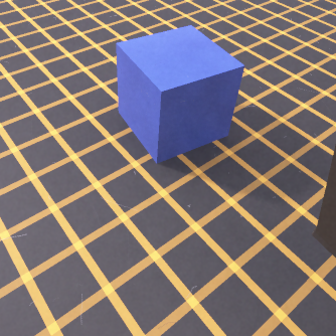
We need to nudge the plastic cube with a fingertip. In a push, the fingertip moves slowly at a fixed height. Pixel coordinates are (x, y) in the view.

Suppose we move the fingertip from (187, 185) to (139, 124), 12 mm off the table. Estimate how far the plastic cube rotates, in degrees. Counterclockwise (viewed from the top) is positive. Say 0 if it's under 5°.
-34
